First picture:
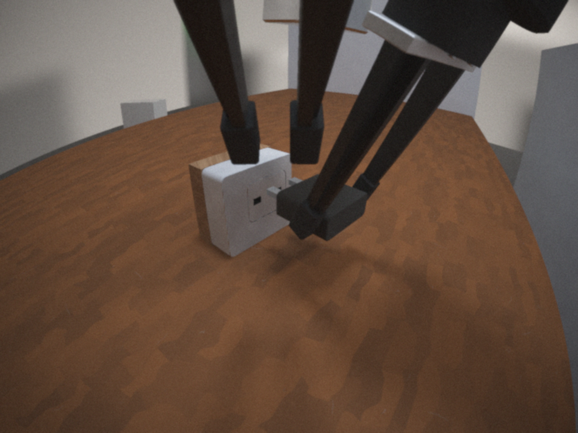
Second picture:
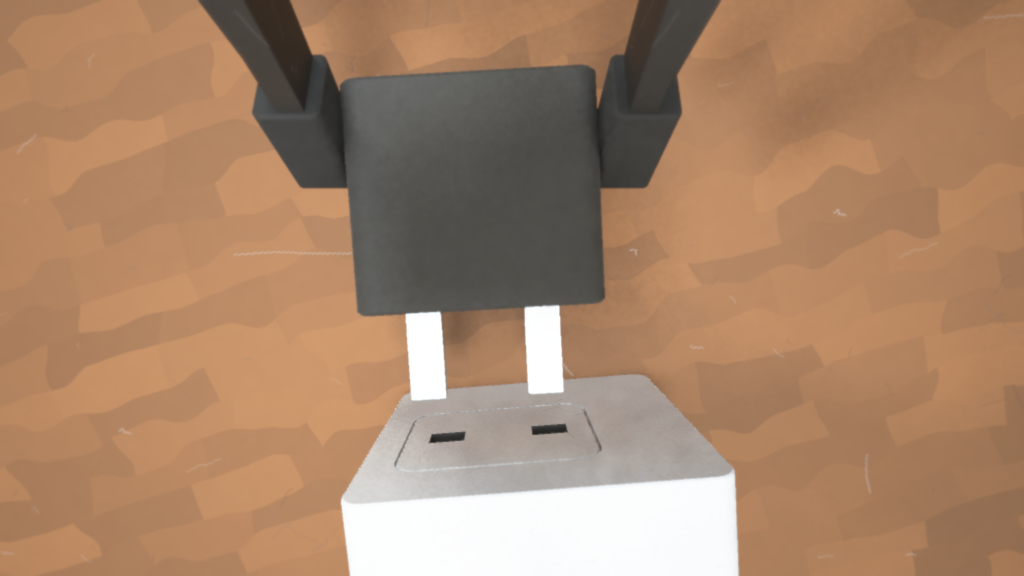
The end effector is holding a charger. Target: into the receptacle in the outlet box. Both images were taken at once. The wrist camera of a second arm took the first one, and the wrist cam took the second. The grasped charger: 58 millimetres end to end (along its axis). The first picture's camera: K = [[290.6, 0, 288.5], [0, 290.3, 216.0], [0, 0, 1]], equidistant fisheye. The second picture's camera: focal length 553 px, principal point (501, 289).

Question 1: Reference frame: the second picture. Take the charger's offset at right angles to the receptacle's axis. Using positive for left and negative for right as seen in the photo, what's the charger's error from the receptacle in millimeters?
+1.4 mm
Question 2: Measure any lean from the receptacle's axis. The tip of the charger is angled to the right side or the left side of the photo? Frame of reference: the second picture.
It is angled to the left side.
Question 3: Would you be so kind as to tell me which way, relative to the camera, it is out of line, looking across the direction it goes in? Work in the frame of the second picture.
Toward the camera
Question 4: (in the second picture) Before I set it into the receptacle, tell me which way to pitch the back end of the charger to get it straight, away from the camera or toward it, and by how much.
Toward the camera by 2°
